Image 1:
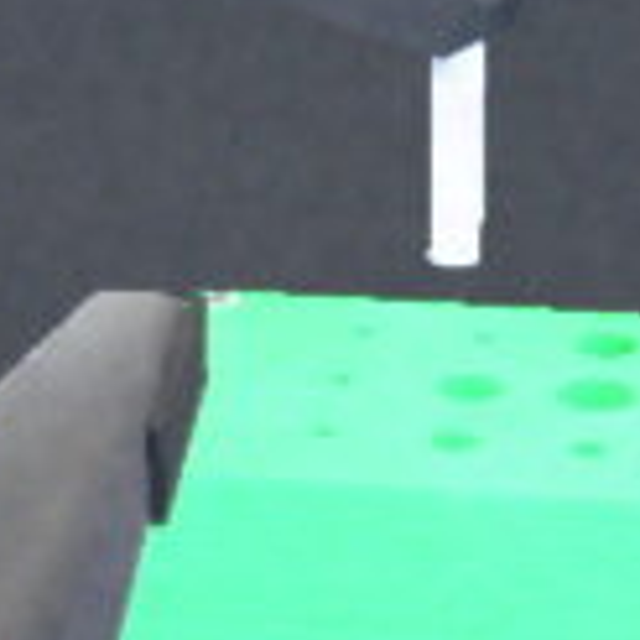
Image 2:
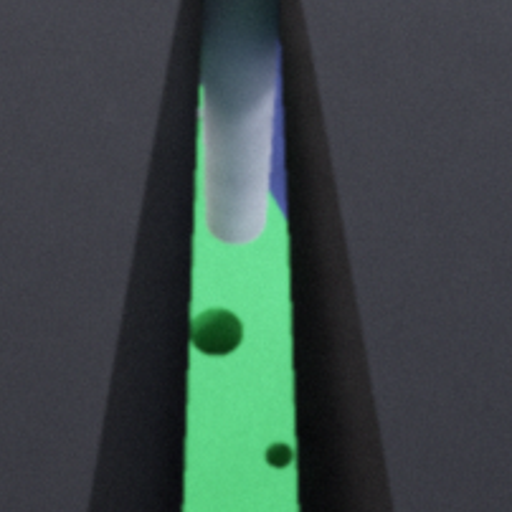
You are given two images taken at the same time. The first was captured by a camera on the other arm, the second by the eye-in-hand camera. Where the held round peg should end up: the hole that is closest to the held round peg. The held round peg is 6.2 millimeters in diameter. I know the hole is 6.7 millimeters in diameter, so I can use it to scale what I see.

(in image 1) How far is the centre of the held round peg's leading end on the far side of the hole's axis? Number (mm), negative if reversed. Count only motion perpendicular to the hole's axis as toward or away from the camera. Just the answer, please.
-2.8
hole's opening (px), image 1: (453, 440)
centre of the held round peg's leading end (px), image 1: (454, 256)
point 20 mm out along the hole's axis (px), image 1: (455, 300)
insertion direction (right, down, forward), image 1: [-0.02, 0.92, 0.39]
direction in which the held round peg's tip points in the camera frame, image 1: [-0.02, 0.92, 0.40]
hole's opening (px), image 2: (216, 331)
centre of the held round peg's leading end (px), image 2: (235, 218)
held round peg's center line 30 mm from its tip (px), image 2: (239, 36)
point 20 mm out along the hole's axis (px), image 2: (213, 261)
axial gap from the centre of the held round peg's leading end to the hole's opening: 27.1 mm
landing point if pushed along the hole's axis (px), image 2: (236, 321)
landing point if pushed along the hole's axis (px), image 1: (452, 449)

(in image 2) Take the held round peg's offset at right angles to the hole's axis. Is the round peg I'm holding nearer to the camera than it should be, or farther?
It's farther than it should be.

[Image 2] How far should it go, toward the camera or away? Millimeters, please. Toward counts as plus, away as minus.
+1.3 mm
